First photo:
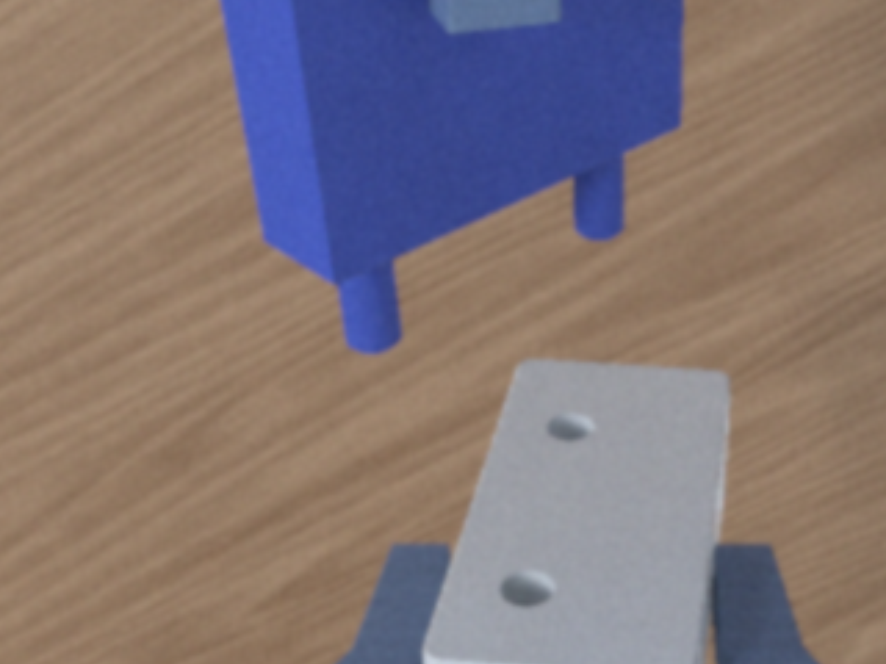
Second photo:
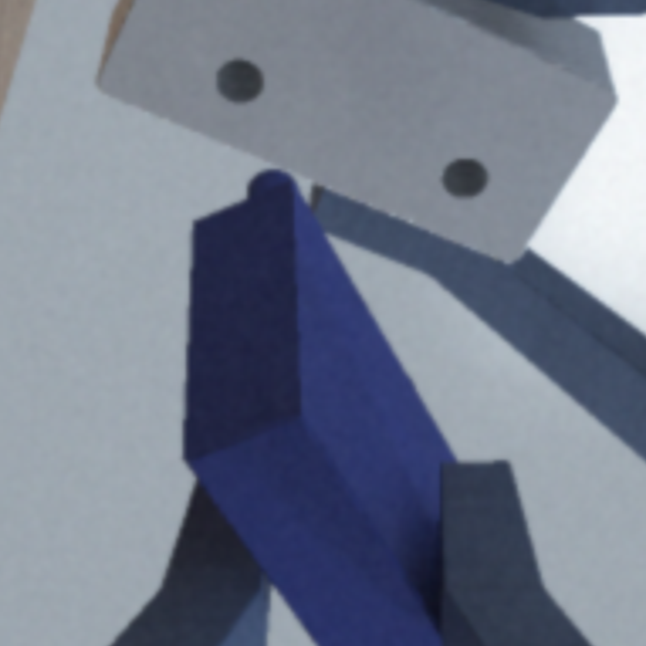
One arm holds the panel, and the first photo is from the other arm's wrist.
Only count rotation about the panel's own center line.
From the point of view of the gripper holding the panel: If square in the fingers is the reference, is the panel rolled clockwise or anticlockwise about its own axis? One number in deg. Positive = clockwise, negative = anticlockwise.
-24

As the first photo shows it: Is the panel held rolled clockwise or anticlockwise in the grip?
Anticlockwise

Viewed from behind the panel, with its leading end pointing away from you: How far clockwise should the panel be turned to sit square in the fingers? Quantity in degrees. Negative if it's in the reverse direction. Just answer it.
24

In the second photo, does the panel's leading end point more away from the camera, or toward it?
Away

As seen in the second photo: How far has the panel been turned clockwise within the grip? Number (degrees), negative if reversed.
-24
